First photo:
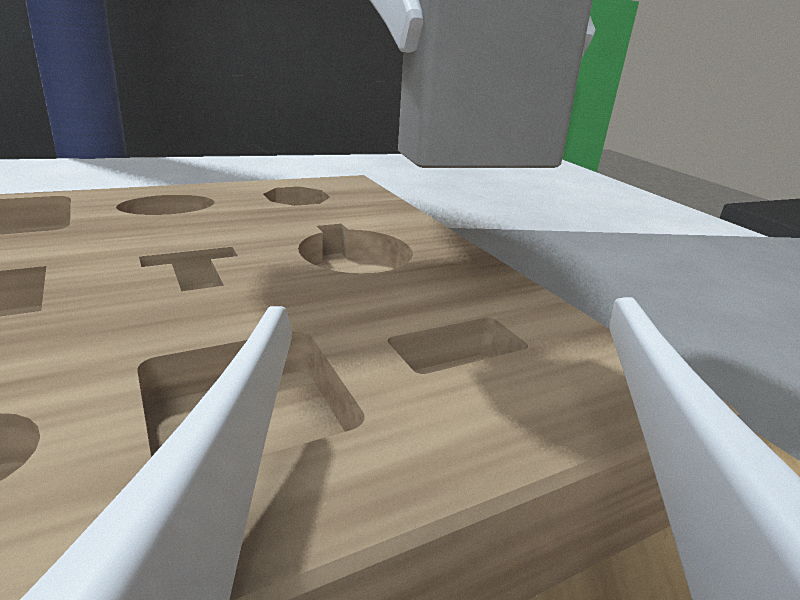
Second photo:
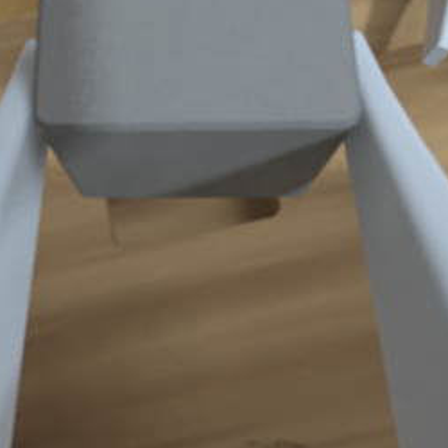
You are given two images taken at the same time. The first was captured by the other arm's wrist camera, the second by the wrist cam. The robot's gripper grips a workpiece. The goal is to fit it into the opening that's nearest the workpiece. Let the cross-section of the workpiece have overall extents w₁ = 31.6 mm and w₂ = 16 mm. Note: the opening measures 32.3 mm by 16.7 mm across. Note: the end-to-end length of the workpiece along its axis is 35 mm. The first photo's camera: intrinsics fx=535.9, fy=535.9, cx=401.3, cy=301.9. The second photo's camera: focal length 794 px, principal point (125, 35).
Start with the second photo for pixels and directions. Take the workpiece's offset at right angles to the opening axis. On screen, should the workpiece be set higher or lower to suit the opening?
higher
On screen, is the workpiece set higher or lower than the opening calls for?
lower
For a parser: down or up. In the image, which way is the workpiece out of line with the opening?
down
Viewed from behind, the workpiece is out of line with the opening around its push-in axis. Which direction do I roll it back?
Counterclockwise
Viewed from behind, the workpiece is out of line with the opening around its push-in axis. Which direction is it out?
Clockwise
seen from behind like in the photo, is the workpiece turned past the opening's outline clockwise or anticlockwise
clockwise
